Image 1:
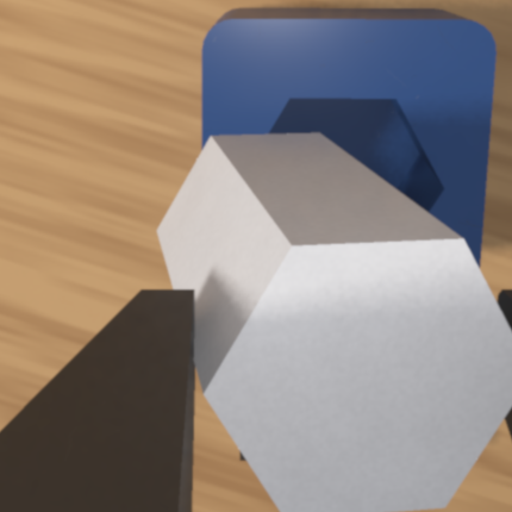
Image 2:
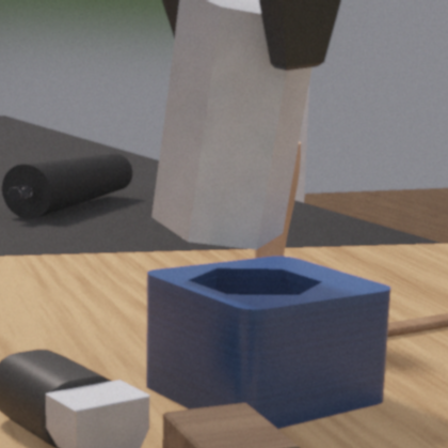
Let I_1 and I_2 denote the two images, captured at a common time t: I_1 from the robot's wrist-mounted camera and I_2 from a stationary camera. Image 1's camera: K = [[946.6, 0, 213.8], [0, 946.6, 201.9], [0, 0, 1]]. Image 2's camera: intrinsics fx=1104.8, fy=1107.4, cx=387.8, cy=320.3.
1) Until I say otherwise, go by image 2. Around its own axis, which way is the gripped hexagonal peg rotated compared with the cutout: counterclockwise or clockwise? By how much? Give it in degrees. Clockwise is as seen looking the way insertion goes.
0 degrees

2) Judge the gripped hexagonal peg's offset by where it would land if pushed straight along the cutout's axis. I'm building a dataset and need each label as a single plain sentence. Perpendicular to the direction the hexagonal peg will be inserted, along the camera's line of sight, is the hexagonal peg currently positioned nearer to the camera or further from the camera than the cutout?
It is positioned further from the camera.

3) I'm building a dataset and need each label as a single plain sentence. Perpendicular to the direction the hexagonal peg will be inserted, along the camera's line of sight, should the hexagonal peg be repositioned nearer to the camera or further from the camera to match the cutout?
It should be repositioned nearer to the camera.

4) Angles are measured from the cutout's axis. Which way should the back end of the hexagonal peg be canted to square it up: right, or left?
It should be canted left.

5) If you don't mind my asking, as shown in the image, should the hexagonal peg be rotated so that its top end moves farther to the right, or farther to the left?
Its top end should move 7° farther to the left.

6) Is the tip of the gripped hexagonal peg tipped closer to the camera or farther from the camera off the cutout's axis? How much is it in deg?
farther, 9 degrees

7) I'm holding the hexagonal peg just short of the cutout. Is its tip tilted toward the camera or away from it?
Away from the camera.
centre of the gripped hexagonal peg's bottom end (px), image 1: [264, 226]
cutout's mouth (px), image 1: [339, 187]
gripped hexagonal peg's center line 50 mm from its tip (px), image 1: [336, 331]
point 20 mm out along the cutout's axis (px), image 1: [347, 215]
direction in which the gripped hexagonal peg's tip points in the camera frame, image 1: [-0.14, -0.25, 0.96]
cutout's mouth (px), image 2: [256, 281]
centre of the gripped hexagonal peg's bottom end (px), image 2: [218, 225]
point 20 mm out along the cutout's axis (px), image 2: [258, 213]
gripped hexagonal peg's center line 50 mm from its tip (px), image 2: [243, 59]
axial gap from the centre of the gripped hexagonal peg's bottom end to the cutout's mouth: 14 mm
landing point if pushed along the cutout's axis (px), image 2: [217, 272]
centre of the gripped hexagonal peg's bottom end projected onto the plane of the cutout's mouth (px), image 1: [265, 205]
